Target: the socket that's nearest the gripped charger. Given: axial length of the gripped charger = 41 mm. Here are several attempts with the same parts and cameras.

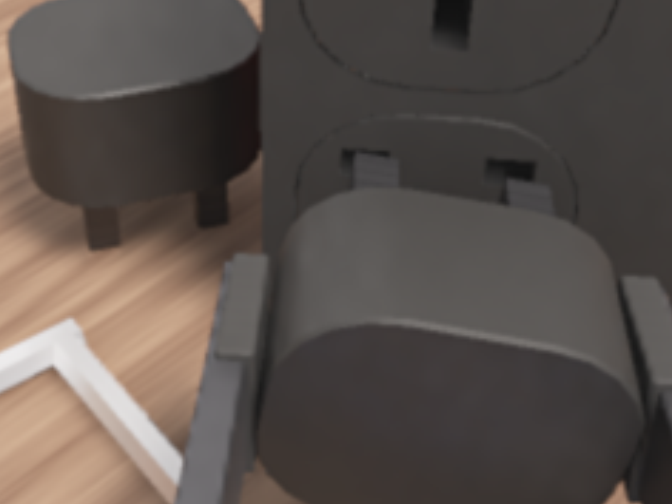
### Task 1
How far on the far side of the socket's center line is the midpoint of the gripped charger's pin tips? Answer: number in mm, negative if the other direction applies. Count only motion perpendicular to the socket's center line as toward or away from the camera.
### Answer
-5.3
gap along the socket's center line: 8.9 mm

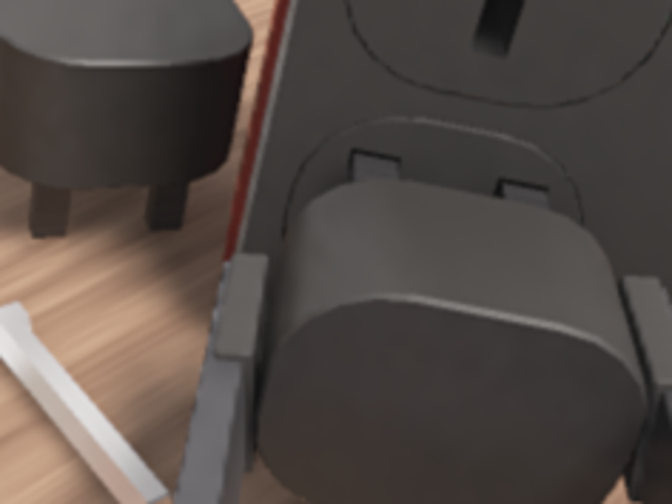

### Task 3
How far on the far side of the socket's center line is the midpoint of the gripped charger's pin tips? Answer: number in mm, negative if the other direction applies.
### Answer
-0.3

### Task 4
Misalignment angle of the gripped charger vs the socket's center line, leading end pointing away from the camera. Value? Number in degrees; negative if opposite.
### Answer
0
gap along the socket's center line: 0.5 mm

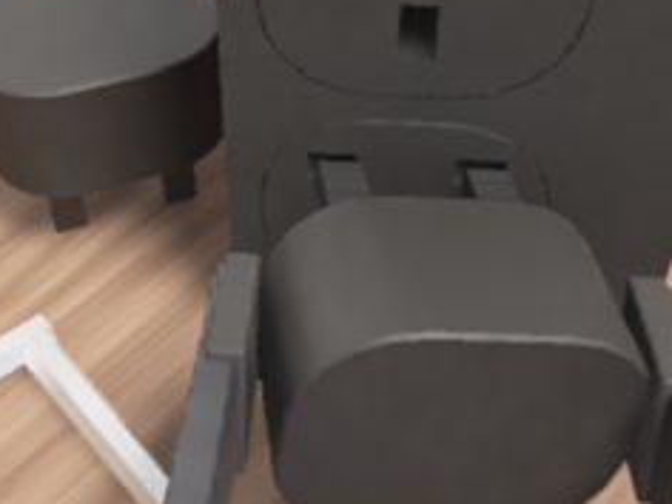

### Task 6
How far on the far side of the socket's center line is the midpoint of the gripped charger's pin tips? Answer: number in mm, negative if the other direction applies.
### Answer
-3.8

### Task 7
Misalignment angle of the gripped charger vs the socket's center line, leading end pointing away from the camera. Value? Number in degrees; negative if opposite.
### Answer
5
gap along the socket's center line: 5.8 mm

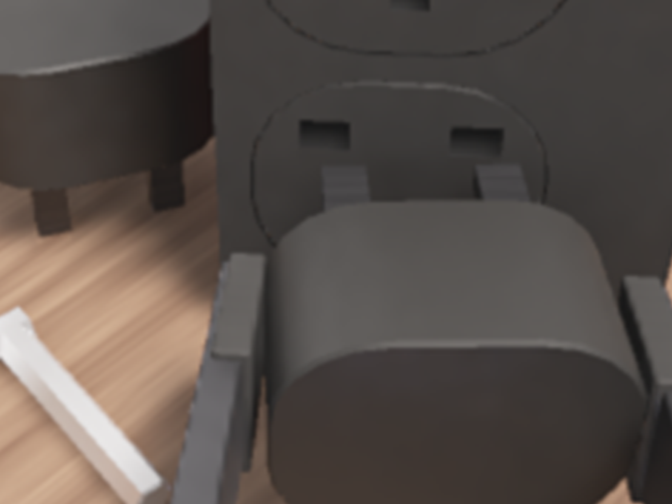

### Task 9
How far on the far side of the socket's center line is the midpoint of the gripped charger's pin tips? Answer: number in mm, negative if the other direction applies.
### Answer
3.8

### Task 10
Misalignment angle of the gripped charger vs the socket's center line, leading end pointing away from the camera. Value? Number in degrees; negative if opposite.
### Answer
-2
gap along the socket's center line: 3.2 mm

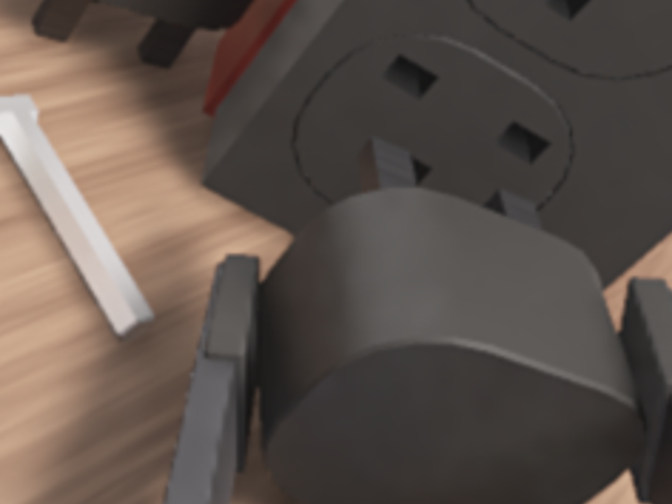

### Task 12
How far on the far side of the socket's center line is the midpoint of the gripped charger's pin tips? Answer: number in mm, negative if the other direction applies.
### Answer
-1.6

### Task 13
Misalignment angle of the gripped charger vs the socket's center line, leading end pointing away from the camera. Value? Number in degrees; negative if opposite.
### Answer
-6
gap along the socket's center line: 19.2 mm

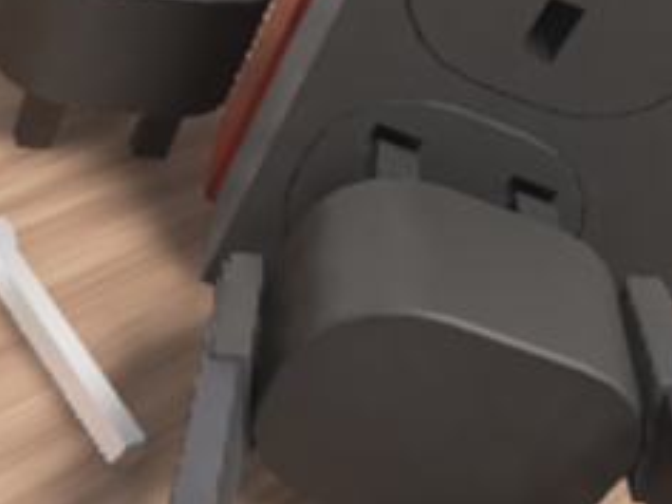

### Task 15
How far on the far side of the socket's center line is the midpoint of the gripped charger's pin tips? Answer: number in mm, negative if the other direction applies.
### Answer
0.1

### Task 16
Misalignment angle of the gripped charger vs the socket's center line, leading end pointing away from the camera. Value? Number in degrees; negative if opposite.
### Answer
0
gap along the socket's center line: 2.5 mm

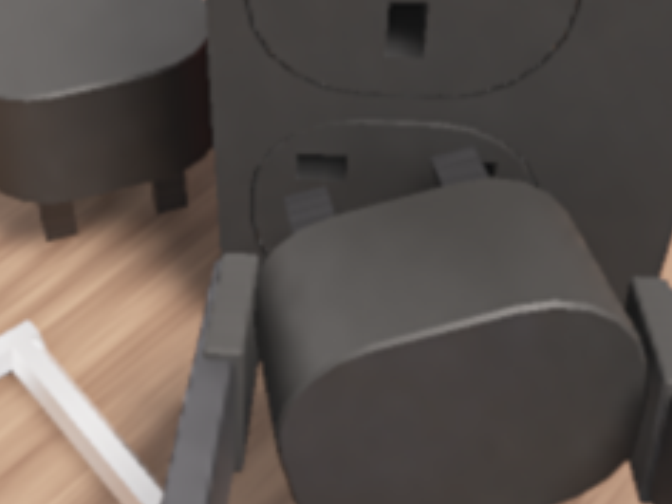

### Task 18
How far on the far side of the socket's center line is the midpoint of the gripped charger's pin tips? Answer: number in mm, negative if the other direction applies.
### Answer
-2.2

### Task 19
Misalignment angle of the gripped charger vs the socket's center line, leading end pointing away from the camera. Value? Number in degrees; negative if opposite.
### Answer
7
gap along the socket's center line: 4.9 mm

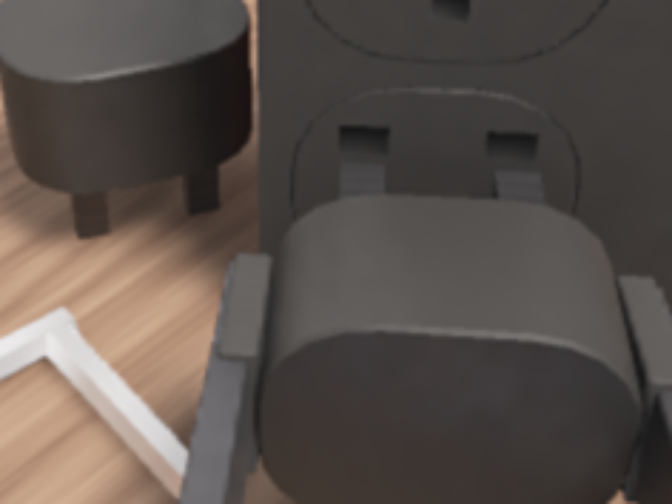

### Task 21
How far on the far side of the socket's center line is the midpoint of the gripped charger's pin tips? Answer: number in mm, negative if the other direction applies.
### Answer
0.0

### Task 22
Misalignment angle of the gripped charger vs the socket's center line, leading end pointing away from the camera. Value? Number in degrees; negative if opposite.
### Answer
0
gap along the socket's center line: 8.2 mm
